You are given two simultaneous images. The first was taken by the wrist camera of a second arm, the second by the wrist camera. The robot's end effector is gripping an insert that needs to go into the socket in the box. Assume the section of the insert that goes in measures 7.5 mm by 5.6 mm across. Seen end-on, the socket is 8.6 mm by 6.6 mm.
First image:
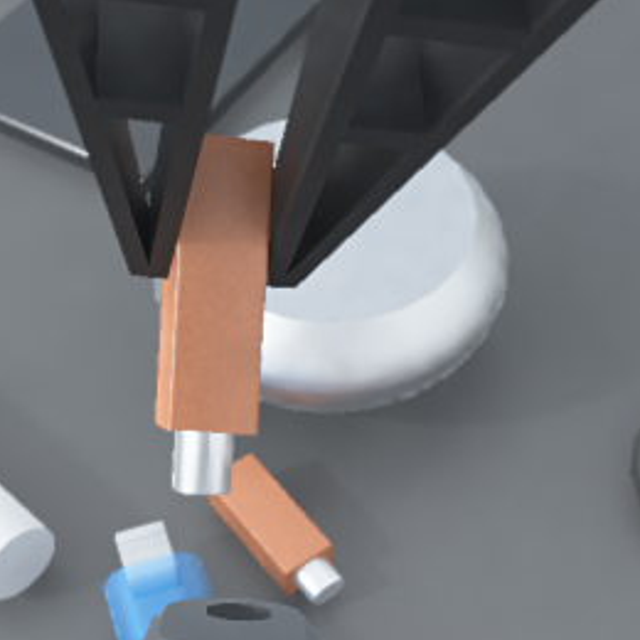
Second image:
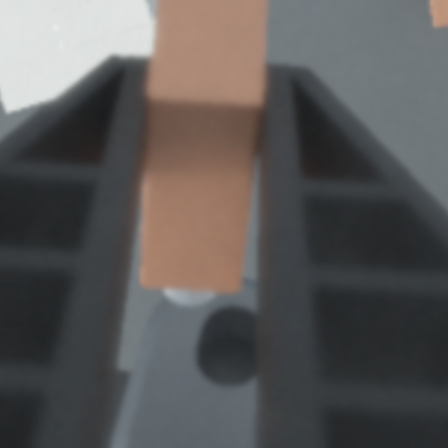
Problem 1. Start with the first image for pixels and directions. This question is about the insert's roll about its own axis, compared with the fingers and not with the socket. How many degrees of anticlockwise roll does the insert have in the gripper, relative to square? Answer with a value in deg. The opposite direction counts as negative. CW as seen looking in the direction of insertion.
0

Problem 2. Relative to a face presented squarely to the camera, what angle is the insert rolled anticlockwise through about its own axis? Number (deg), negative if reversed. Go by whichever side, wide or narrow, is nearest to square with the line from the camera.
8

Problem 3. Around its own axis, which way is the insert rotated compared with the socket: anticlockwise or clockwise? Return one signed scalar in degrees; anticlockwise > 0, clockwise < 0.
10

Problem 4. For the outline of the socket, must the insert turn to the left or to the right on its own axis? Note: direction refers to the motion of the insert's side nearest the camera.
left
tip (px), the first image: (201, 490)
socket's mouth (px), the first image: (239, 611)
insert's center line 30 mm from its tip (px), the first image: (218, 183)
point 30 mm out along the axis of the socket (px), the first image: (258, 311)
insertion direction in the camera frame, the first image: [-0.07, 0.99, 0.12]
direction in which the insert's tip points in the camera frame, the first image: [-0.07, 0.99, 0.11]
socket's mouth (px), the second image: (231, 345)
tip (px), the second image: (191, 270)
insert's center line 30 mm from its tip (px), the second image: (207, 70)
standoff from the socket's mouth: 12 mm
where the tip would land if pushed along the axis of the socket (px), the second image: (186, 334)
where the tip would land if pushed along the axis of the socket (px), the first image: (194, 609)
